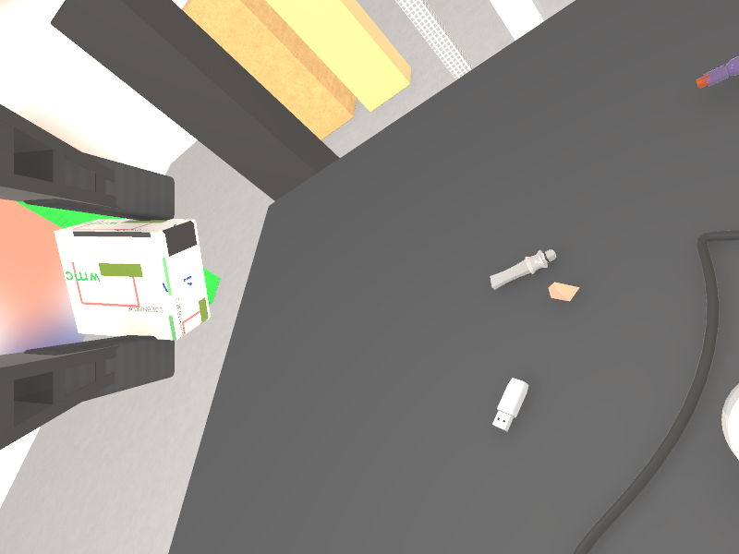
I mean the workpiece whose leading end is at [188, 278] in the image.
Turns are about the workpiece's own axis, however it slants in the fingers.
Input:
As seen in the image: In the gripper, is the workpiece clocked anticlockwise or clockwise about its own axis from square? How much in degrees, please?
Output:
18° anticlockwise

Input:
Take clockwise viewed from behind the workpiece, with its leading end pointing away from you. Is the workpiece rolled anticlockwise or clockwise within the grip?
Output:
clockwise
